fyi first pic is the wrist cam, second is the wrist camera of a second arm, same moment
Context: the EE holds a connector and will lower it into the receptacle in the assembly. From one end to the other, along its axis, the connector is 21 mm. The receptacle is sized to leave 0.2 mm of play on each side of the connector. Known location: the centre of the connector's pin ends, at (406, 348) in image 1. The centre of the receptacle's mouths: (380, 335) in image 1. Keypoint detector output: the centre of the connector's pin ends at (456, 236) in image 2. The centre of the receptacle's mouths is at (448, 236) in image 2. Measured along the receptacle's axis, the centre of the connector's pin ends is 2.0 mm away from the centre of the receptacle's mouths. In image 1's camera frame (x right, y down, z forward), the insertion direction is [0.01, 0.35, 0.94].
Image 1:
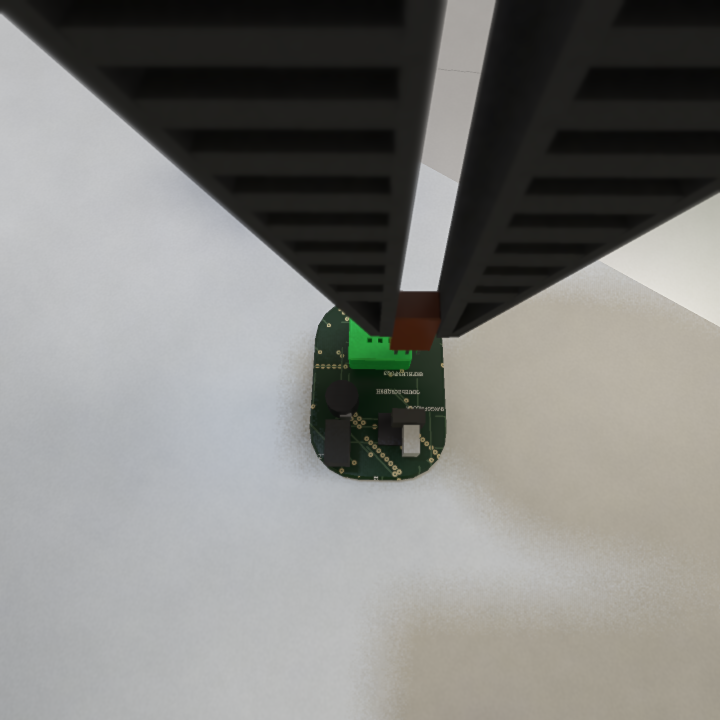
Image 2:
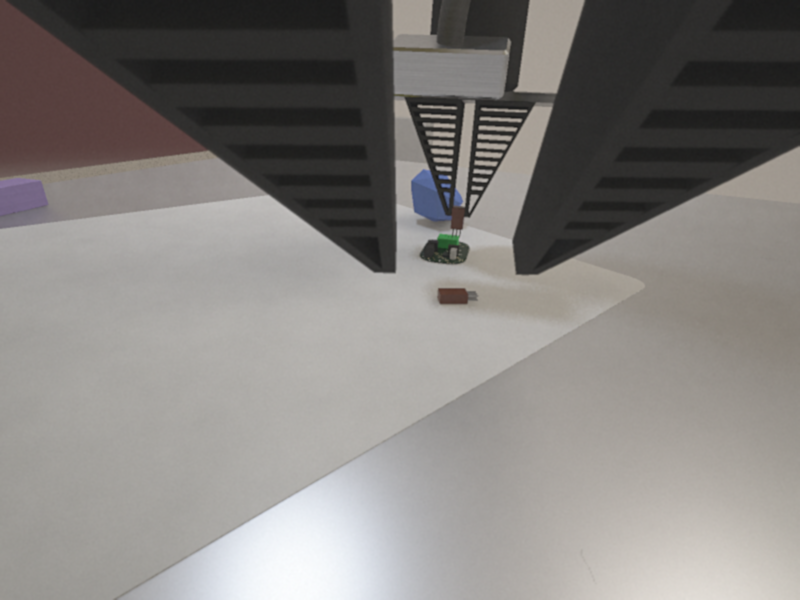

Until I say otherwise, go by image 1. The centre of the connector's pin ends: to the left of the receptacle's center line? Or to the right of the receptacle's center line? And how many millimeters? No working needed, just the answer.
6.6 mm right
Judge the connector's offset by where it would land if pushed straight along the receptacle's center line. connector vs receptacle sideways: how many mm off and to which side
6.6 mm, right
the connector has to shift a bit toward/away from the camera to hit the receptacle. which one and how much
away, 3.0 mm
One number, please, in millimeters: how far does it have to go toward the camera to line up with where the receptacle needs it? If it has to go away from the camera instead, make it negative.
-3.0 mm
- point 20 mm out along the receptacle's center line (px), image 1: (383, 294)
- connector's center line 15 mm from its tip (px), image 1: (413, 319)
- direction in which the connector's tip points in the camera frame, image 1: [0.01, 0.35, 0.94]
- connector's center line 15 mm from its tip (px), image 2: (458, 215)
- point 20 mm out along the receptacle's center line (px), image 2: (450, 209)
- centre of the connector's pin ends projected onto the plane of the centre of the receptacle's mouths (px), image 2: (455, 239)
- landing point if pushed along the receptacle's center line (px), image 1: (405, 351)
